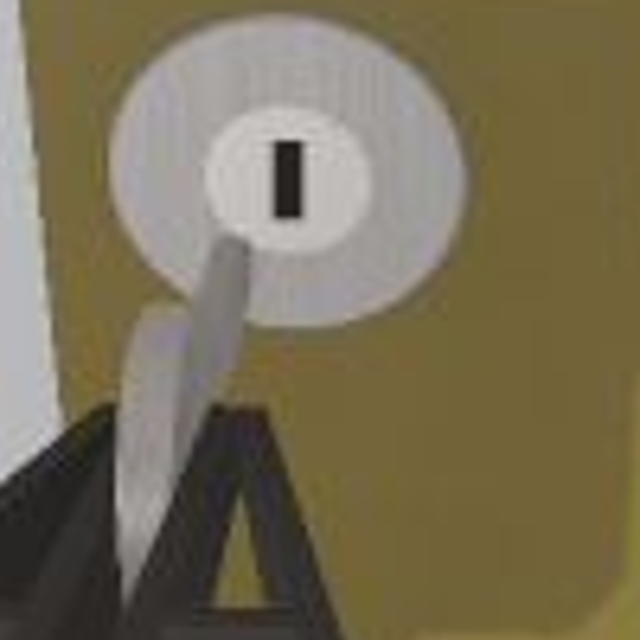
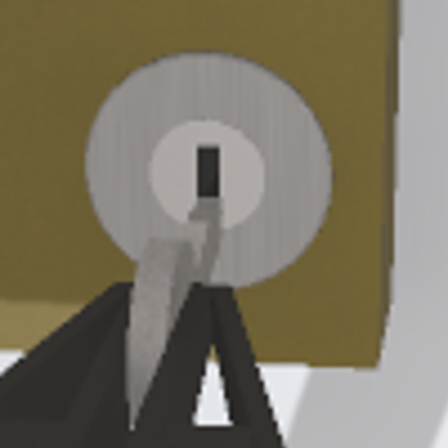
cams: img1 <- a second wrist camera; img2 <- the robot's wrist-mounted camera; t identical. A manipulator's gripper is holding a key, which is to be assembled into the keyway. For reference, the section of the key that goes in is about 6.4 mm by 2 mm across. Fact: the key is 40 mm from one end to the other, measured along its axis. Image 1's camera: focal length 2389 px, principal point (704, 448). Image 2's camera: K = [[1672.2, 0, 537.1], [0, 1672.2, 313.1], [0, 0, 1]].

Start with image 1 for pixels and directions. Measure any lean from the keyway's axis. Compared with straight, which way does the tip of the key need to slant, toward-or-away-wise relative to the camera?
Toward the camera
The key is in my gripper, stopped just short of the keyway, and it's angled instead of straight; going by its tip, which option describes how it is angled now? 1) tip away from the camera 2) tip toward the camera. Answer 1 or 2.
1
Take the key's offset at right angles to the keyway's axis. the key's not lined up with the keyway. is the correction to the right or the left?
to the right
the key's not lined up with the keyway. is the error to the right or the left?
to the left
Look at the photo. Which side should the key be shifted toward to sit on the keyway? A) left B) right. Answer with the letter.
B
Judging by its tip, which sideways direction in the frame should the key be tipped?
Left
